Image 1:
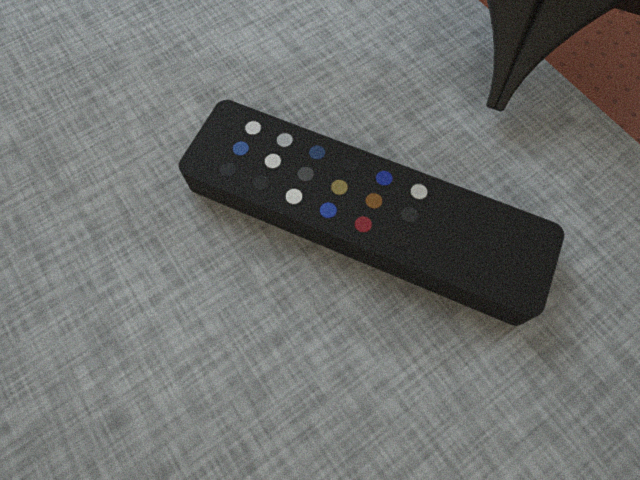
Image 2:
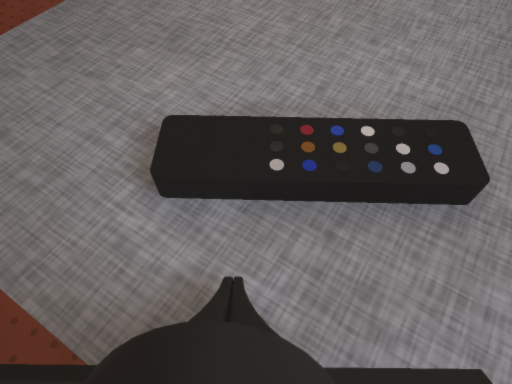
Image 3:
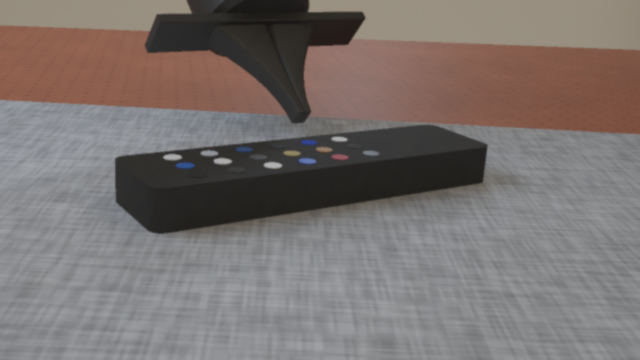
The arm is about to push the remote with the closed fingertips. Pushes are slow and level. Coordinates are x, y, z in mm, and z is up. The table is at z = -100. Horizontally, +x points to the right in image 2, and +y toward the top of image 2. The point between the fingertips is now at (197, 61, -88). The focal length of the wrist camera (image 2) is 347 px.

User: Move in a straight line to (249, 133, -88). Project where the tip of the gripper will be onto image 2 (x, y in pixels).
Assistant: (336, 153)

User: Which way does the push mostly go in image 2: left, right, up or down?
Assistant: up

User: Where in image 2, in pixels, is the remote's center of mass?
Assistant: (313, 158)

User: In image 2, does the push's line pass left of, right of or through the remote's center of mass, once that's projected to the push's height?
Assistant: Right of it

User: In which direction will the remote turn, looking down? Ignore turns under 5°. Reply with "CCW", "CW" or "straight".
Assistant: CCW

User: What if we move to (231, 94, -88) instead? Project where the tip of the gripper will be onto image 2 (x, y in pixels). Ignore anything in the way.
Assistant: (307, 216)

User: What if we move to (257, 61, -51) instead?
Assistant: (412, 247)
